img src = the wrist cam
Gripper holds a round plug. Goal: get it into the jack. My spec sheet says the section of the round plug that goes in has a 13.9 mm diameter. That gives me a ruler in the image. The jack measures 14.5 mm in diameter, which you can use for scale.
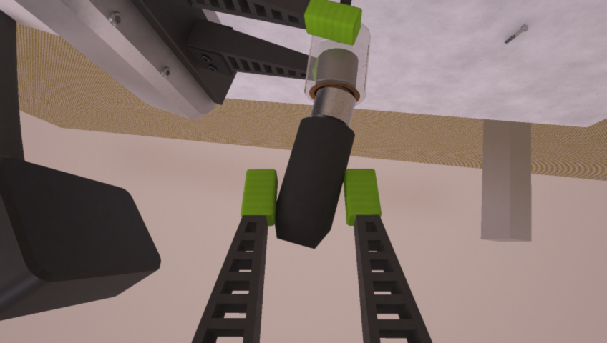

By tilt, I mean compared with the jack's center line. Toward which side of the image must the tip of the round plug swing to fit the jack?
Left

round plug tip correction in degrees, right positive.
-8.3

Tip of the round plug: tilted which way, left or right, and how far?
8.3° to the right

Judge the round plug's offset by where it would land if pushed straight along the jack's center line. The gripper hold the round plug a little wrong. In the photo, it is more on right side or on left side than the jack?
Right side

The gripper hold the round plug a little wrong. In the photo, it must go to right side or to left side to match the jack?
Left side

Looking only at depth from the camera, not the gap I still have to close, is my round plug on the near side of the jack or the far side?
It's on the near side.
